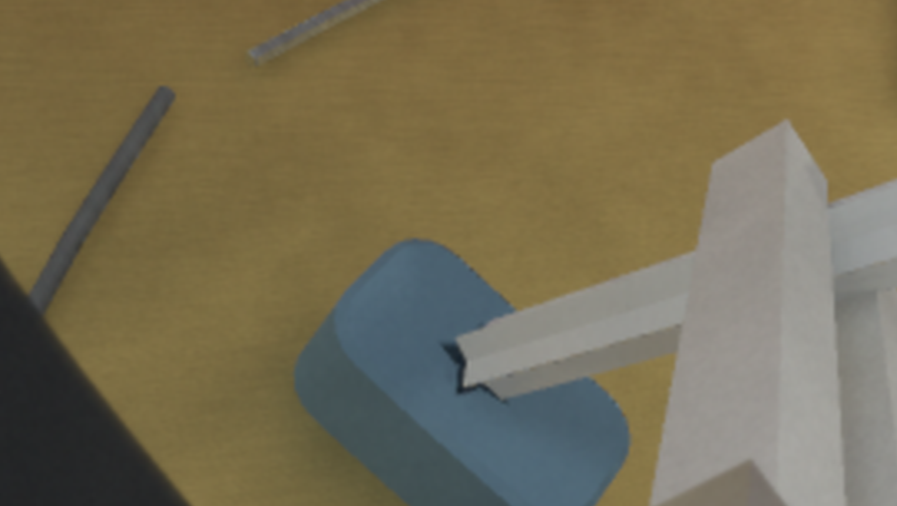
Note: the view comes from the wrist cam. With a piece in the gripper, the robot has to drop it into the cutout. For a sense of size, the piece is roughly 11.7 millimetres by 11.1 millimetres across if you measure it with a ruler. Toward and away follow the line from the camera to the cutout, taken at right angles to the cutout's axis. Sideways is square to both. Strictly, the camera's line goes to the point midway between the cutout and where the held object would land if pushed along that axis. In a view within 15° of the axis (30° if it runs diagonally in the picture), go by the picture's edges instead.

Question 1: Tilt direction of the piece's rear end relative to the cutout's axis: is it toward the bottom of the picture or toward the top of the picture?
Down
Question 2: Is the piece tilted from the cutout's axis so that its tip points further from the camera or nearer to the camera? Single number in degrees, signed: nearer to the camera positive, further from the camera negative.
1
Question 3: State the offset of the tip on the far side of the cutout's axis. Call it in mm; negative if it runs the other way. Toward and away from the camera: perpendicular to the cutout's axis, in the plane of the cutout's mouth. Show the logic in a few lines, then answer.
Tip at (485, 360), cutout at (482, 365)
Gap along the axis ≈ 2.8 mm
Pushed straight in, it lands at (477, 368)
Its miss has a component of 5.4 px nearer to the camera
Scale that way ≈ 5.53 px/mm
Offset = 5.4 / 5.53 = 1.0 mm
Answer: -1.0
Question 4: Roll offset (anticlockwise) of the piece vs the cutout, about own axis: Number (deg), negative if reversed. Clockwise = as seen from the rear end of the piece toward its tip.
-1
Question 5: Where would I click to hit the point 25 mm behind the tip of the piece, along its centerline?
(599, 325)
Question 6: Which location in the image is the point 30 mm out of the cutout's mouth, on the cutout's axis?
(574, 274)
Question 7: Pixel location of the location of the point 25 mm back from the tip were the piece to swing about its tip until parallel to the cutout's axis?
(562, 284)
